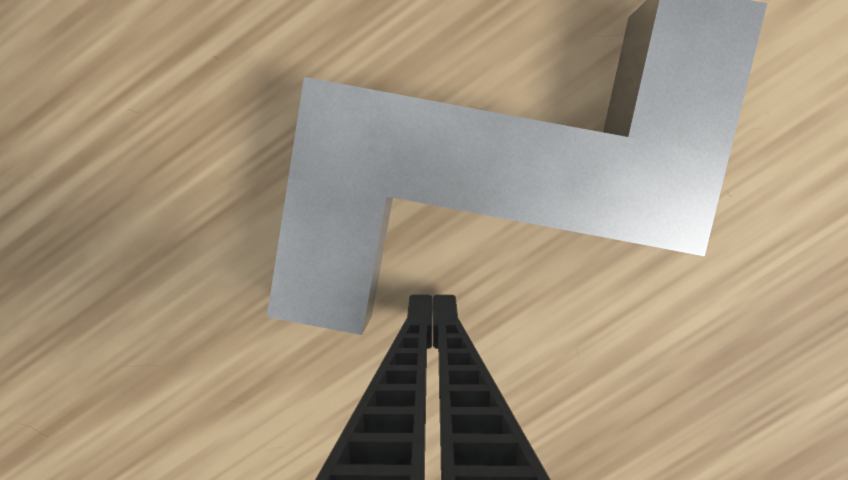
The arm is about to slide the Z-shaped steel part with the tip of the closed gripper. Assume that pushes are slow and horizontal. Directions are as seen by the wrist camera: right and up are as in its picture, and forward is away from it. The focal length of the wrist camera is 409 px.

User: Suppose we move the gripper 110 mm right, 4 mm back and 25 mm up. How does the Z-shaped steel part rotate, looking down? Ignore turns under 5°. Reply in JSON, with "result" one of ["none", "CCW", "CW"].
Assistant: {"result": "none"}

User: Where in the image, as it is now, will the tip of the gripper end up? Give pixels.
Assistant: (760, 233)
